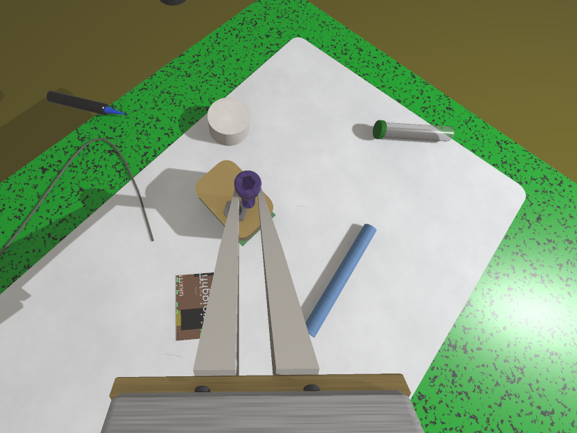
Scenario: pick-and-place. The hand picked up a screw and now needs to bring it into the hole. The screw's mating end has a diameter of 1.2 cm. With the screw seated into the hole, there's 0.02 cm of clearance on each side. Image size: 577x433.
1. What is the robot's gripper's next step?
Move the screw 12.3 mm to the left and 6.7 mm toward the bottom of the picture. Then slide it straight in.
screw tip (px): [248, 202]
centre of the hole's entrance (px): [235, 210]
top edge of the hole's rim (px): [235, 203]
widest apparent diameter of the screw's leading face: 13 px
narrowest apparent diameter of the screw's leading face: 12 px
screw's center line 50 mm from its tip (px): [247, 188]
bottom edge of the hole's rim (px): [235, 217]
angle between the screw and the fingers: 48°
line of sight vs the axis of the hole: 10°
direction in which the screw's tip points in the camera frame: [0.05, 0.28, 0.96]

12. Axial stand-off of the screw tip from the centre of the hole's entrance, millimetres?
Hard to tell from nearly end-on: roughly 0 to 16 mm. A side view would settle it.
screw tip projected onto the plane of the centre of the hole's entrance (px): [248, 203]
